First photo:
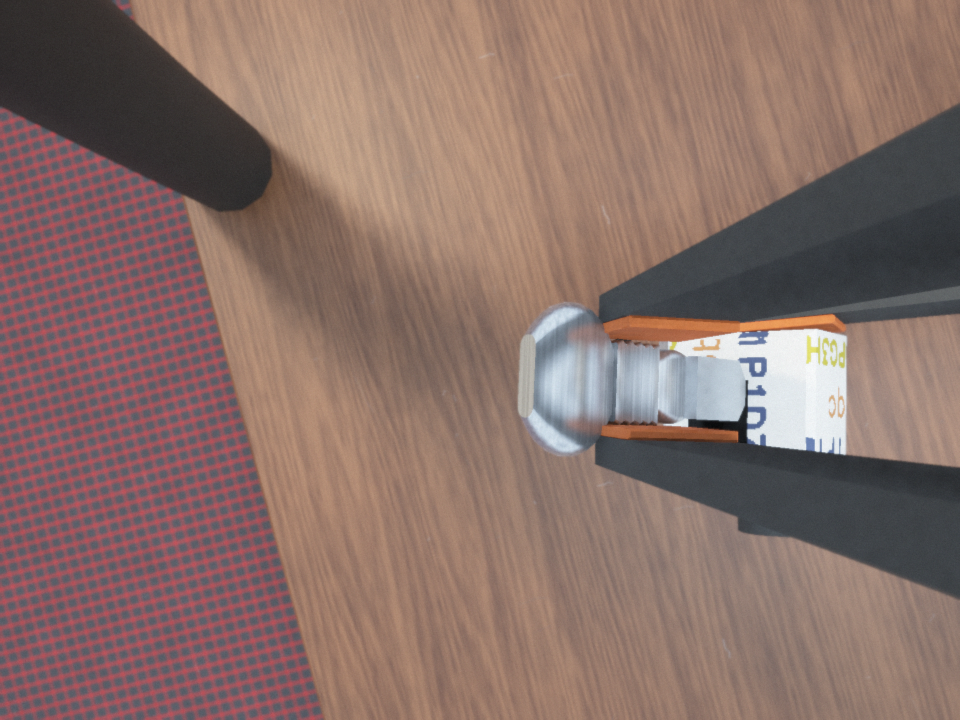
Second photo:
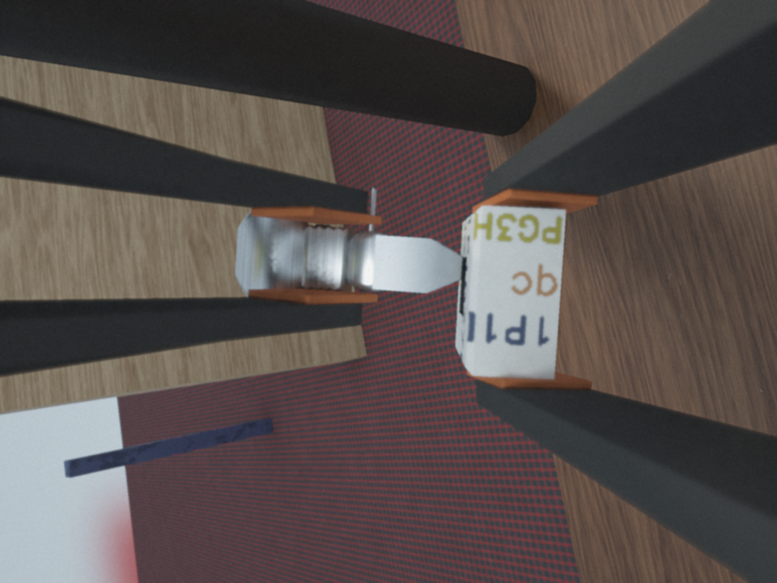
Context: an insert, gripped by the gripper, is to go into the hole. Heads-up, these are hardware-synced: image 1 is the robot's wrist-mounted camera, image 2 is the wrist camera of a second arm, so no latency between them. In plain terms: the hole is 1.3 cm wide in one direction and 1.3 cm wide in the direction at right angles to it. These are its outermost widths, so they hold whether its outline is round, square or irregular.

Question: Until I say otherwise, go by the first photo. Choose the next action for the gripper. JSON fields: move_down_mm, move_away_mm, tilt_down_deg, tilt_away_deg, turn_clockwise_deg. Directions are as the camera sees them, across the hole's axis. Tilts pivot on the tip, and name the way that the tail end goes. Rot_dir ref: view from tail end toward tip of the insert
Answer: {"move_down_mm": 4.1, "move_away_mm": 4.0, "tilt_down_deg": 1, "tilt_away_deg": -11, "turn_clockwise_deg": 0}
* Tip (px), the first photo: (735, 392)
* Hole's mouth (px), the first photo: (717, 411)
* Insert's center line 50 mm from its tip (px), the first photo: (539, 376)
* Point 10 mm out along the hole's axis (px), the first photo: (692, 410)
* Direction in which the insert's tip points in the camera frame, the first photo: [0.83, 0.07, 0.56]
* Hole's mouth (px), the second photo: (462, 285)
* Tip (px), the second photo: (462, 268)
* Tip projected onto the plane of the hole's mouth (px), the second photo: (465, 268)
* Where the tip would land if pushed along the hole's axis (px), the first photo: (736, 392)
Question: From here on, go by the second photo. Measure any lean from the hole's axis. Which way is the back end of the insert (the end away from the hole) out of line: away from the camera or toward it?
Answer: Away from the camera
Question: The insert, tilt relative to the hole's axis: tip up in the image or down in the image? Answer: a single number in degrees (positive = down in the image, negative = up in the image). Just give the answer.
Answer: 1
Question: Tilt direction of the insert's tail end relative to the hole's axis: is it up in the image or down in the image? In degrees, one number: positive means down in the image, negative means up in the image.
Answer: -1
